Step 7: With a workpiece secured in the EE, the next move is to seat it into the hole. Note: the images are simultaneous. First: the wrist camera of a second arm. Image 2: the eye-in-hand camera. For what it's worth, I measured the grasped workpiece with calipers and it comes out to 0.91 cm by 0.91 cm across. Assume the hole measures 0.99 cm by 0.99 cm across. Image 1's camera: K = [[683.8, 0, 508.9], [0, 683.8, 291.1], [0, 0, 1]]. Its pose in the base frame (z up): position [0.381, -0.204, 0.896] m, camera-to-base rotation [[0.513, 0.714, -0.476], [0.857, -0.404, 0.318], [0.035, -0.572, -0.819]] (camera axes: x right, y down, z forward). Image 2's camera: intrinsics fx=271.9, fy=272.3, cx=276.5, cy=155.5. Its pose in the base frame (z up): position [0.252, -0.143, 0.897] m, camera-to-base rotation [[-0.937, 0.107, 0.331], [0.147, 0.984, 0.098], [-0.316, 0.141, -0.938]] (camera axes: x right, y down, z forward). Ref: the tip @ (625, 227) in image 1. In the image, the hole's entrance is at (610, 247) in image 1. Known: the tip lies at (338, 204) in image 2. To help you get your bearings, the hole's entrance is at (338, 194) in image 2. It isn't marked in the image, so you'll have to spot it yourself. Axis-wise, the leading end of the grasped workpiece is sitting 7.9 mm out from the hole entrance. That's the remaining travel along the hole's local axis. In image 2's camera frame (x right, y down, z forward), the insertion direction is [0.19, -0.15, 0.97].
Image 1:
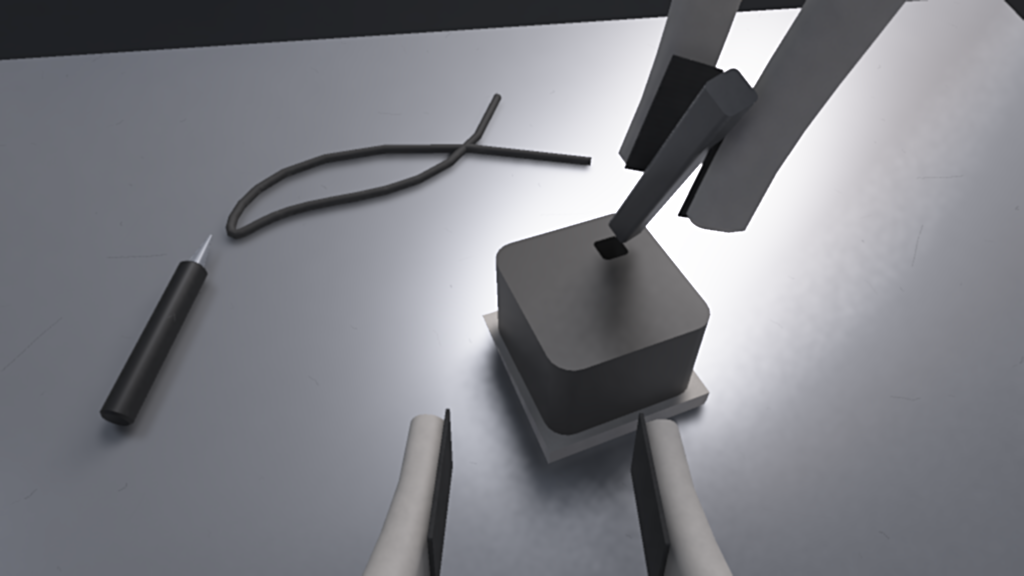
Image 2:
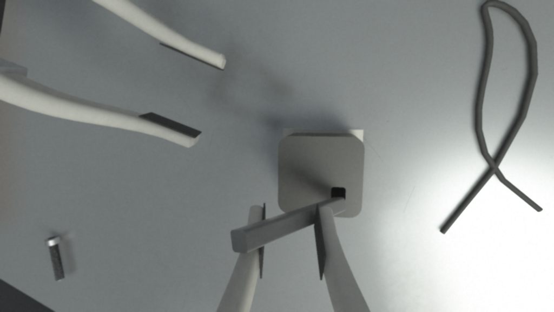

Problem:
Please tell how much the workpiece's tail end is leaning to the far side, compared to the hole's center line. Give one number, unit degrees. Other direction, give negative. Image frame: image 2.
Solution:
-9.1
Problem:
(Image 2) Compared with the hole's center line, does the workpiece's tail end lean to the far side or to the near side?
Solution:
near side
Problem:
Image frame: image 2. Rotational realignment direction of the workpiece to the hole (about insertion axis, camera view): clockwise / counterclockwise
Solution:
clockwise
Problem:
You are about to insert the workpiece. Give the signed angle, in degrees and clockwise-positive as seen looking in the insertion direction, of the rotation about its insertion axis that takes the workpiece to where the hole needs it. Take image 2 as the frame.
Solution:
+12.9°
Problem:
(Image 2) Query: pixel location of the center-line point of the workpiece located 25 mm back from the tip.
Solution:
(318, 211)
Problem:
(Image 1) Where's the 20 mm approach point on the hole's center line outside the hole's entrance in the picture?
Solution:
(617, 203)
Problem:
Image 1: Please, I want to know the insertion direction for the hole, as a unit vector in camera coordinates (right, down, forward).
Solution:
[0.01, 0.67, 0.75]
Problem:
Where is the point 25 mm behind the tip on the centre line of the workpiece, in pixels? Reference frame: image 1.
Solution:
(646, 200)
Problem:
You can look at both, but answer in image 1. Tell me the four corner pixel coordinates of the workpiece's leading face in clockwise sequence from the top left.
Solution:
(606, 222), (628, 209), (643, 231), (622, 244)
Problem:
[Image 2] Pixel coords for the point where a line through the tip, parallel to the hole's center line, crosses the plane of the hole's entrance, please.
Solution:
(338, 200)
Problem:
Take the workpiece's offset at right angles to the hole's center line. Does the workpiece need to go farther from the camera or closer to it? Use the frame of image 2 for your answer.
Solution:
Closer to the camera, by 4.5 mm.
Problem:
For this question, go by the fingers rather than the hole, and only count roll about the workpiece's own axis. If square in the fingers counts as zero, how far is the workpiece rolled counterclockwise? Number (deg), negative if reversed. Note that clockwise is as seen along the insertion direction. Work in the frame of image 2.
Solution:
11.6
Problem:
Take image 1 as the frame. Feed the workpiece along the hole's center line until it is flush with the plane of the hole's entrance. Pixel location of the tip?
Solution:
(622, 244)
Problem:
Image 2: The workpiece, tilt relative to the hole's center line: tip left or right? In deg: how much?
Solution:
27.5° right
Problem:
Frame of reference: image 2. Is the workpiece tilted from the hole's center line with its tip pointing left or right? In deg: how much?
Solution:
27.5° right
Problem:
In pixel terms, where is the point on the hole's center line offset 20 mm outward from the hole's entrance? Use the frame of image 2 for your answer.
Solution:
(339, 203)
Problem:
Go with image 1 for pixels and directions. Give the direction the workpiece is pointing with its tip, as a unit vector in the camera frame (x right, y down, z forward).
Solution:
[-0.09, 0.23, 0.97]
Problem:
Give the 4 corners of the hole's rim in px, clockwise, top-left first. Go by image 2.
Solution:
(331, 186), (346, 187), (345, 201), (330, 200)
